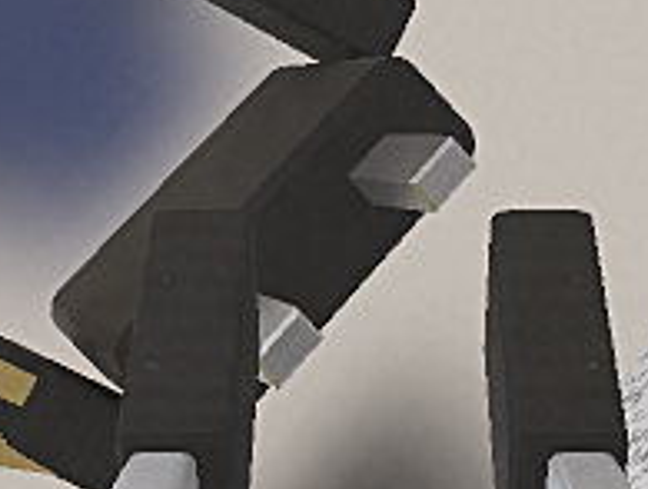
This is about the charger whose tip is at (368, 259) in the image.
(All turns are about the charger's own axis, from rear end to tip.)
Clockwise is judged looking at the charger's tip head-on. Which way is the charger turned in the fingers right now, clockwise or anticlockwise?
clockwise

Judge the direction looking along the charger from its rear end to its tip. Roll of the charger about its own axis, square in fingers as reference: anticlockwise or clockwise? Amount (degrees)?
anticlockwise, 18°

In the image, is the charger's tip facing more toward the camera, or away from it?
toward

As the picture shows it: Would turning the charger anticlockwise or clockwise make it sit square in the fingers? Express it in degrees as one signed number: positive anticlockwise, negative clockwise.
18
